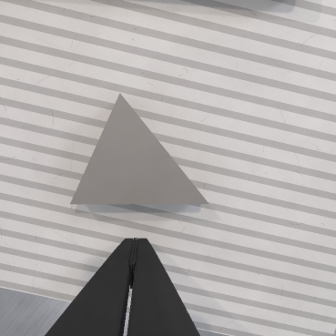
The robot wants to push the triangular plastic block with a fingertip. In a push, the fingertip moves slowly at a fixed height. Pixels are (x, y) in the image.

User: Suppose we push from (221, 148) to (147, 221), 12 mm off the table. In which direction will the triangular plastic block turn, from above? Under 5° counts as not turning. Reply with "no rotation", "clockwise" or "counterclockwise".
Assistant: clockwise
